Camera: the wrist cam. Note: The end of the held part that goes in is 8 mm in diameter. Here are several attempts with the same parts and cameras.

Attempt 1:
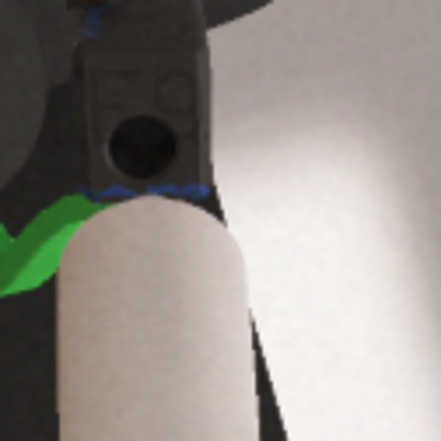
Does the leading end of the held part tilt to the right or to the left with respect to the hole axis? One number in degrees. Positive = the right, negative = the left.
-1.3

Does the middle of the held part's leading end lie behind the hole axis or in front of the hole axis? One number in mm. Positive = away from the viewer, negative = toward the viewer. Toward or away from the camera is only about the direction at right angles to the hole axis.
0.8

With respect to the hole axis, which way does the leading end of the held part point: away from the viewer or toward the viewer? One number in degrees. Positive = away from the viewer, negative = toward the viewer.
-5.4

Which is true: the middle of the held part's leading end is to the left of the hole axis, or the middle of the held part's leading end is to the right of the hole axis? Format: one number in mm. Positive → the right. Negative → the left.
1.2

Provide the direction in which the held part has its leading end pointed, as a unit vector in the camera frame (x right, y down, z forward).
[-0.05, -0.35, 0.93]

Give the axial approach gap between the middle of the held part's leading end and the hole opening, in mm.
22.8 mm

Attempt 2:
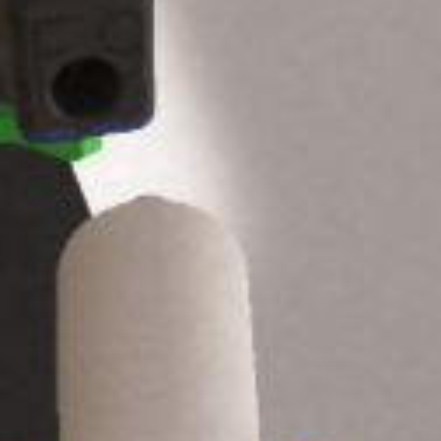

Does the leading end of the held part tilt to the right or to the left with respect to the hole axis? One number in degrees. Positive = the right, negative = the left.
9.5

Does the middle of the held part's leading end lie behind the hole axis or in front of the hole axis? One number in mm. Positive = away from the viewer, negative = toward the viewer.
6.9

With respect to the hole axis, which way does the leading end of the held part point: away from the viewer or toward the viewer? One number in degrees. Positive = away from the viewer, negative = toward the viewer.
11.5

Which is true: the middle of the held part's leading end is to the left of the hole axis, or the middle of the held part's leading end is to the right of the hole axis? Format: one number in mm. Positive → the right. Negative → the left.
1.6

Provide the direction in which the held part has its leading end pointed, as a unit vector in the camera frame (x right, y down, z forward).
[-0.05, -0.35, 0.93]

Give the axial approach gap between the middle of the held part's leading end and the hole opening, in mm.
22.0 mm

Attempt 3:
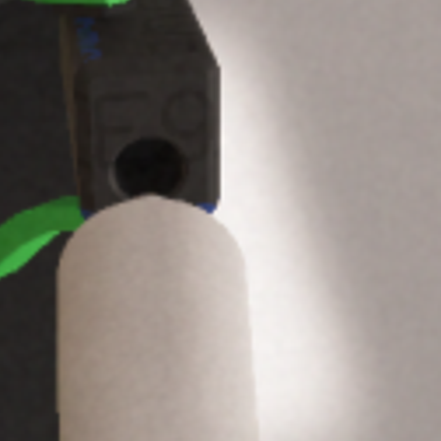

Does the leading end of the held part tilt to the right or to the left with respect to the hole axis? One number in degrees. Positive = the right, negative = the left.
5.5

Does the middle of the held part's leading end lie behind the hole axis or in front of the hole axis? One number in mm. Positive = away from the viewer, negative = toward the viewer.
-0.6

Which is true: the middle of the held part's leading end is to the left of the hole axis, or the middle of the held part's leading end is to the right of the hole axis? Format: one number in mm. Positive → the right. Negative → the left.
-1.4

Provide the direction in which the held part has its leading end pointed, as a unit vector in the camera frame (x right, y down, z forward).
[-0.05, -0.35, 0.93]

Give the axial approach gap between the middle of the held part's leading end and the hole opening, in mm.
13.9 mm
